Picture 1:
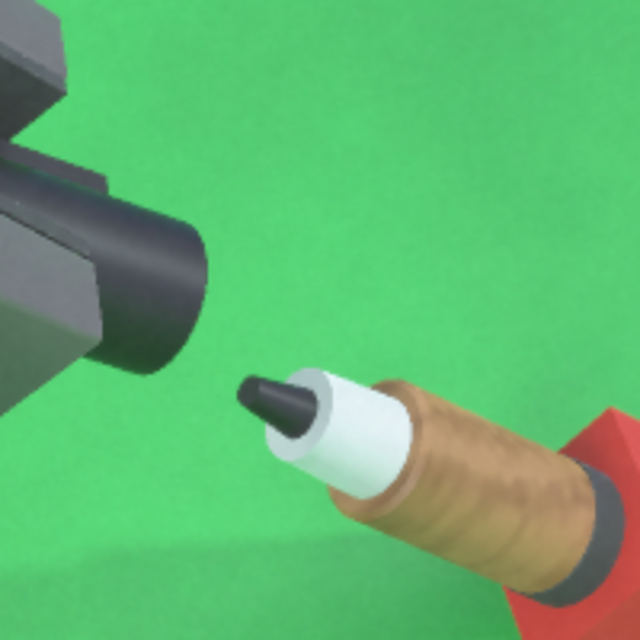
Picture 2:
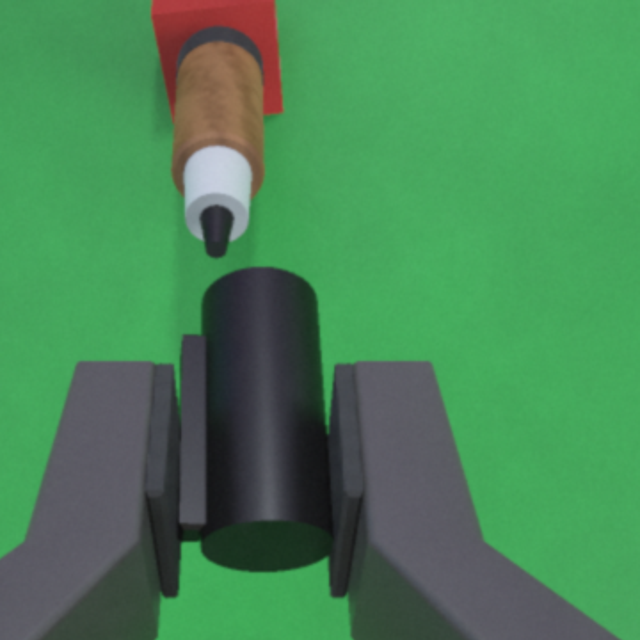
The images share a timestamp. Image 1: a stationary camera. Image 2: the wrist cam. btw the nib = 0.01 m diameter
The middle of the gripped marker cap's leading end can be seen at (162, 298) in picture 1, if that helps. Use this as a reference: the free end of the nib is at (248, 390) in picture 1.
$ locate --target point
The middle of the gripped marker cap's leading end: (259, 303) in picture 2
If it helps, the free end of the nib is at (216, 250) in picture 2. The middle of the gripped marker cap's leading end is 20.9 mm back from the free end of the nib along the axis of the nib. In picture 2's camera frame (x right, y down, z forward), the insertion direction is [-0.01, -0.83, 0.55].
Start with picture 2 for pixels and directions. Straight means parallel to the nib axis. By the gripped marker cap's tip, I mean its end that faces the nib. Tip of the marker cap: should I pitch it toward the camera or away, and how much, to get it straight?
Away, 7°
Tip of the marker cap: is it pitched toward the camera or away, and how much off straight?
Toward, 7°
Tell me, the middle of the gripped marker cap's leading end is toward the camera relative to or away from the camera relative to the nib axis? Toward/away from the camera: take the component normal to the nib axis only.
toward
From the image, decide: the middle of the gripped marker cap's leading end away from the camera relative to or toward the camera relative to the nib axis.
toward
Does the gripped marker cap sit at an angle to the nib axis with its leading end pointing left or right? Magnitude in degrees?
left, 1°
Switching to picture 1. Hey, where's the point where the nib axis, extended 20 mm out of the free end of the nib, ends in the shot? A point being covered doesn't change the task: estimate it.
(83, 315)
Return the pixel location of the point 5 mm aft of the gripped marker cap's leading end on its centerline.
(114, 282)
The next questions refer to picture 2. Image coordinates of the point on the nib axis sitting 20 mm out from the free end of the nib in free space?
(213, 358)
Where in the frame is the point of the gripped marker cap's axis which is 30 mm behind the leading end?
(267, 540)
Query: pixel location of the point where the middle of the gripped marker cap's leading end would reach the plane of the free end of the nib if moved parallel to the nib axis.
(257, 187)
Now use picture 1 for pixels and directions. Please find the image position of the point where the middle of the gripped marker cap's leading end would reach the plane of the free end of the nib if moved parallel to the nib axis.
(338, 380)
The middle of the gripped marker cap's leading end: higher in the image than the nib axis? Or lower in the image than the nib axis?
higher
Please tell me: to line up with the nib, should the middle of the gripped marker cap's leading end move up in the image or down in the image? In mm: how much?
down, 4.2 mm
